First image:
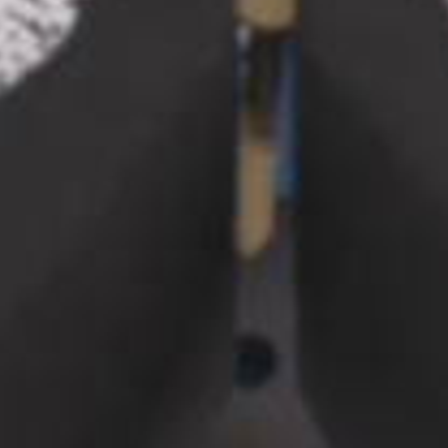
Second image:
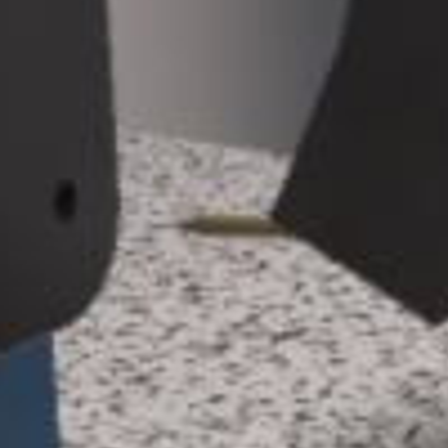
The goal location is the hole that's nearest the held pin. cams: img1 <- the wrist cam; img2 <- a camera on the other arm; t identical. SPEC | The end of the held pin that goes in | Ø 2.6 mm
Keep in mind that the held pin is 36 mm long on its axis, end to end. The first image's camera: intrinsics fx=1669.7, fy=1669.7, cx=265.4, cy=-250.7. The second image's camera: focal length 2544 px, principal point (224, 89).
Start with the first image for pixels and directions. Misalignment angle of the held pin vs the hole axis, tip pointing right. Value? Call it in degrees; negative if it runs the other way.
-3

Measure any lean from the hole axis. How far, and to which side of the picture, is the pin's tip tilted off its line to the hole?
3° to the left

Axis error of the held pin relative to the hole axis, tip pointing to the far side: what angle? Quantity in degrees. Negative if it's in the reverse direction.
1

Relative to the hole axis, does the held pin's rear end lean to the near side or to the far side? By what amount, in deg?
1° to the near side

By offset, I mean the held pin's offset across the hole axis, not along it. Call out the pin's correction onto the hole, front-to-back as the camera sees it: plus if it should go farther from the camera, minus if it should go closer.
-2.2 mm

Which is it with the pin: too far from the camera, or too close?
Too far from the camera, 2.2 mm.

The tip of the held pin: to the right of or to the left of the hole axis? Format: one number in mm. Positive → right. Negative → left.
0.1

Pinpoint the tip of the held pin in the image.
(248, 253)

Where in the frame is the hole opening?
(249, 360)

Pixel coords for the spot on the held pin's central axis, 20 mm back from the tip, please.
(259, 121)

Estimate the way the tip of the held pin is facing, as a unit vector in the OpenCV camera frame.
[-0.04, 0.67, 0.74]

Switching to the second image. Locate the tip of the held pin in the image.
(174, 224)

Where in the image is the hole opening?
(65, 201)

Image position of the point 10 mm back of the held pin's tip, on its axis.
(249, 227)

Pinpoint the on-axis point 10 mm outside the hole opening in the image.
(139, 204)

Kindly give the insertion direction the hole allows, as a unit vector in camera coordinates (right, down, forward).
[-0.87, -0.01, 0.49]

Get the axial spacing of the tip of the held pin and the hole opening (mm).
14.5

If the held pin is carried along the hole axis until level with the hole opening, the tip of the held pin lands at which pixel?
(66, 219)

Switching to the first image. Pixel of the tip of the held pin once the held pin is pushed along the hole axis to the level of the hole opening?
(250, 334)
